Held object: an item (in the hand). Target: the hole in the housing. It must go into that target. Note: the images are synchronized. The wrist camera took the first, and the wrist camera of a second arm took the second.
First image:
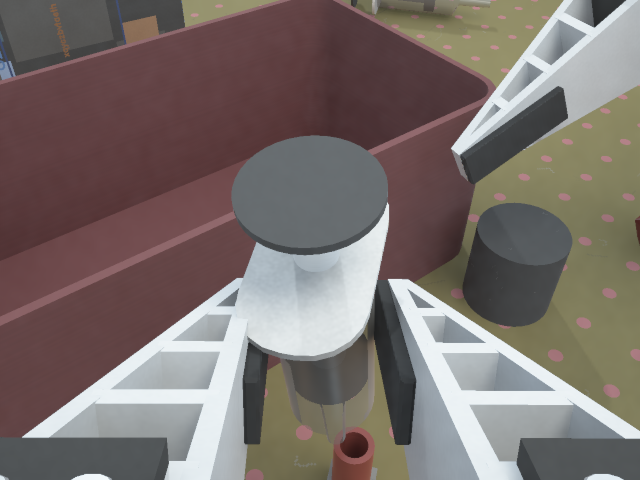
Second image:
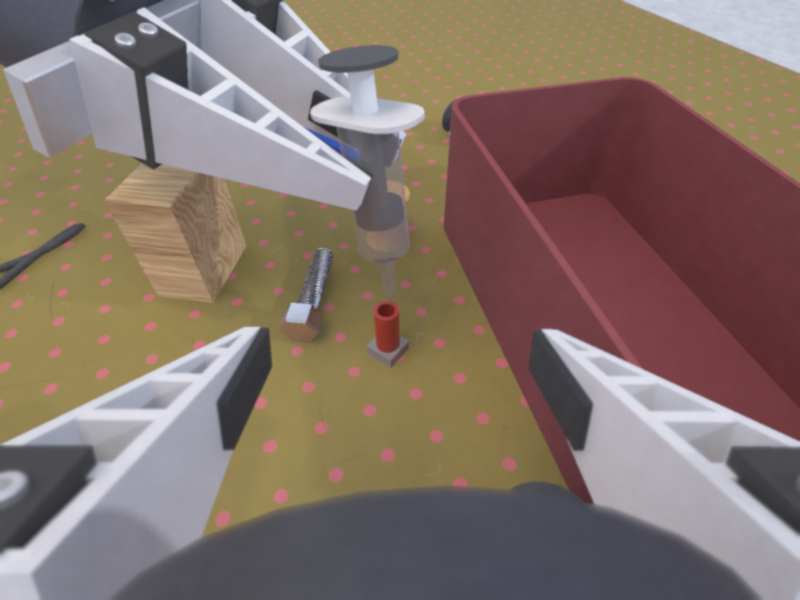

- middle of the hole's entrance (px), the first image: [354, 444]
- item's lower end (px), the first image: [336, 435]
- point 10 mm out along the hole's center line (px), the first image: [356, 423]
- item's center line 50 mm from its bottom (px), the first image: [324, 324]
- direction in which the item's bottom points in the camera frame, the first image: [0.06, 0.64, 0.76]
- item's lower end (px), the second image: [390, 294]
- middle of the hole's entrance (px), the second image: [386, 310]
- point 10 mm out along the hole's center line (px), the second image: [385, 292]
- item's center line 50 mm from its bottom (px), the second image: [374, 176]
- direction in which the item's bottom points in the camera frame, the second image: [0.09, 0.76, 0.64]
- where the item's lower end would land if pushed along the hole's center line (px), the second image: [390, 302]
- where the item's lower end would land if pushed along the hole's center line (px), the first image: [335, 445]
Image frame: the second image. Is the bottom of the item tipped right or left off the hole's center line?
right
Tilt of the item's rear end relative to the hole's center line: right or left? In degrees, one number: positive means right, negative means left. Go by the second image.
-4
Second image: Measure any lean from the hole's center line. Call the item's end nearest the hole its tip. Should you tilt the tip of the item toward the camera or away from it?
away
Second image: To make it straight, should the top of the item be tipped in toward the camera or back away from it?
It should be tipped 7 degrees in toward the camera.
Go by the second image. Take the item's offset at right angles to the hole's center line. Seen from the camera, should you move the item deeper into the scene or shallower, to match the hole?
Shallower
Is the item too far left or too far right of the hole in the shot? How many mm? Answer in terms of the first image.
Left, 4.6 mm
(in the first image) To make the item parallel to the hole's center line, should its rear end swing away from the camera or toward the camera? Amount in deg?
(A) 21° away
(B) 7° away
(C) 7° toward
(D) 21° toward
B
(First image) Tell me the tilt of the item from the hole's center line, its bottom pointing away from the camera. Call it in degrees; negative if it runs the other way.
7
